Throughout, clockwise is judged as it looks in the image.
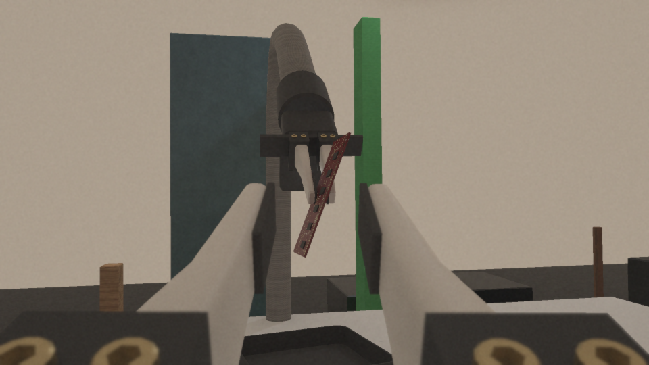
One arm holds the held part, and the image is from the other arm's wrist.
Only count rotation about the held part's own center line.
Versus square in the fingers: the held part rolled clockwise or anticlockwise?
clockwise
